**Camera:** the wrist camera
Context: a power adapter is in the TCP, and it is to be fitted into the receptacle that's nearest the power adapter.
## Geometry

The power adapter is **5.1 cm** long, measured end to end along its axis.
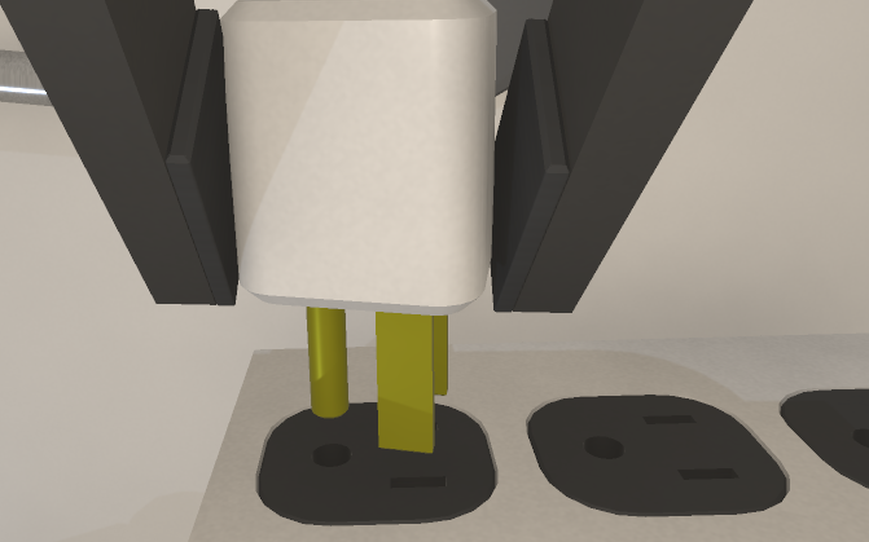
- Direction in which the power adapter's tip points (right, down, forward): [0.02, 0.96, 0.27]
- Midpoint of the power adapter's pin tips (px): (375, 414)
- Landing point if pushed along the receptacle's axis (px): (376, 465)
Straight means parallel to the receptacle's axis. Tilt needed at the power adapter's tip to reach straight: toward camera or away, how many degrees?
Toward, 2°
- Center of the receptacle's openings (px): (376, 453)
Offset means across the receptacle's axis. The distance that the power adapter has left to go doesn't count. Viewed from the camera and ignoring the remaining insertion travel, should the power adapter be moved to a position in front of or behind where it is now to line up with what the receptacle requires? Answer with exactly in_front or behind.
behind
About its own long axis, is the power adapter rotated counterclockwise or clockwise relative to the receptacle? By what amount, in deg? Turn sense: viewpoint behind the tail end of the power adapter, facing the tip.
Clockwise, 13°
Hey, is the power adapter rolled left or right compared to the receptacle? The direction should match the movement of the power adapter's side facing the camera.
Left
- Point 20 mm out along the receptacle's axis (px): (372, 311)
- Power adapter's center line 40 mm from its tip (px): (366, 98)
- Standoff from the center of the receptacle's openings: 7.1 mm
